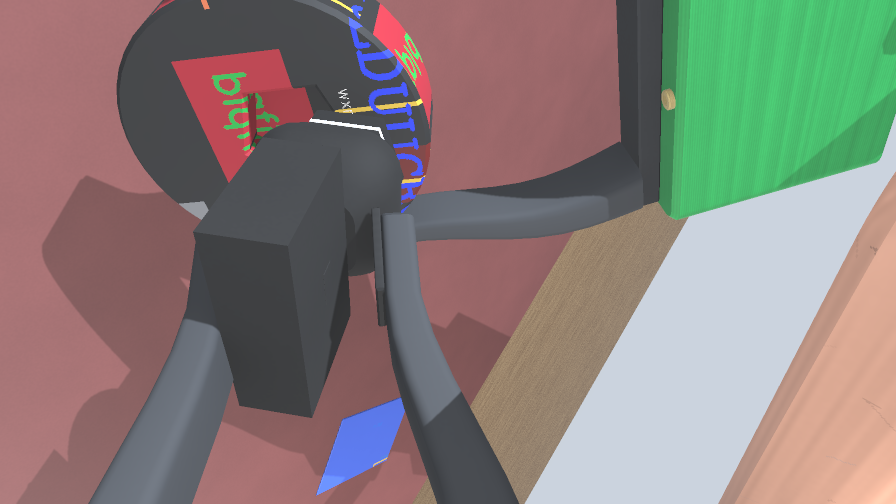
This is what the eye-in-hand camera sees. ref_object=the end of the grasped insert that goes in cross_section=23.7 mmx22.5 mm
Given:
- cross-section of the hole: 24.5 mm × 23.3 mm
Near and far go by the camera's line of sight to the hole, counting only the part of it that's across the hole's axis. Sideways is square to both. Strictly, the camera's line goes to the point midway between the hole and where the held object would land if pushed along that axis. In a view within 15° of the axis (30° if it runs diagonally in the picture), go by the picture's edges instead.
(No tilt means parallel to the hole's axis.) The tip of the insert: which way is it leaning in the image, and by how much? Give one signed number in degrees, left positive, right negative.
-8°

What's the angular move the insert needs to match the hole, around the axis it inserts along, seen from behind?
11 degrees counterclockwise

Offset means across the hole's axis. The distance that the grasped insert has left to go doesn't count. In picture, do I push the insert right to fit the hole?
No

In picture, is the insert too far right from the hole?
Yes
